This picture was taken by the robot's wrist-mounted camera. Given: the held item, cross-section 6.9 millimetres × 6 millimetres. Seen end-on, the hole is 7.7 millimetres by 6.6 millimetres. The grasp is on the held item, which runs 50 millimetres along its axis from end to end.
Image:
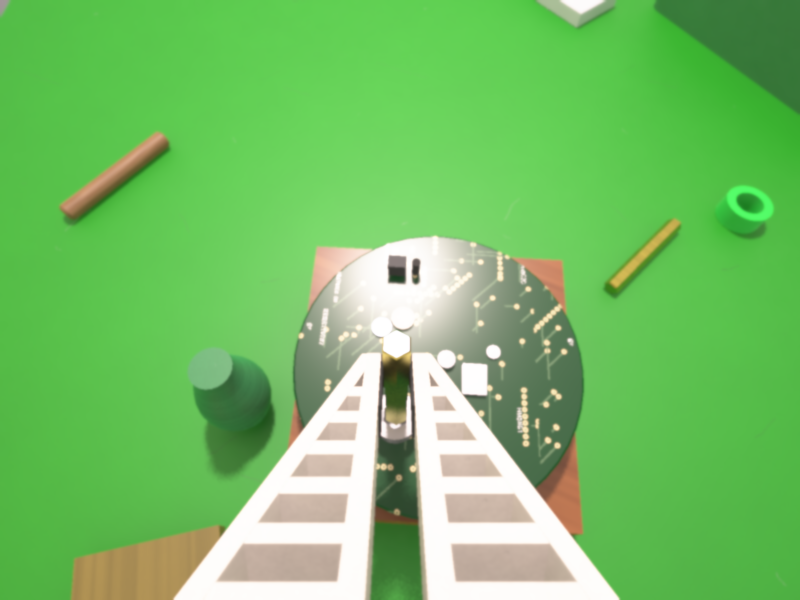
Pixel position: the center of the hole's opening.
(395, 415)
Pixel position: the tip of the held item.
(396, 414)
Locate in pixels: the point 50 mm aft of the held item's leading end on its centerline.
(396, 344)
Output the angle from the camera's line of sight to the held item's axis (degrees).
17 degrees
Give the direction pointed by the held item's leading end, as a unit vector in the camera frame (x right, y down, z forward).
[0.00, 0.51, 0.86]
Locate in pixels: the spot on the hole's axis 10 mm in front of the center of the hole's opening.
(395, 409)
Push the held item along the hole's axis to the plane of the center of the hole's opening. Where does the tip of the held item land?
(396, 416)
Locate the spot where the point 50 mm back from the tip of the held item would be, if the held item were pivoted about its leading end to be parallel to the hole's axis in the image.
(395, 373)
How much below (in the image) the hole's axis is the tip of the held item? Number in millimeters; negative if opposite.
0
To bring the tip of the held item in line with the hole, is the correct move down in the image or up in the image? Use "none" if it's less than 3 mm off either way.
none
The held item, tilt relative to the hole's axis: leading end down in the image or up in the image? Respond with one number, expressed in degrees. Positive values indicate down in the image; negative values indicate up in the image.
7
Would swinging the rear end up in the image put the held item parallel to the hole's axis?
No
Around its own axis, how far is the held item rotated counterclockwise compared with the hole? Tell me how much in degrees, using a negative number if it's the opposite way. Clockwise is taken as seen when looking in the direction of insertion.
4
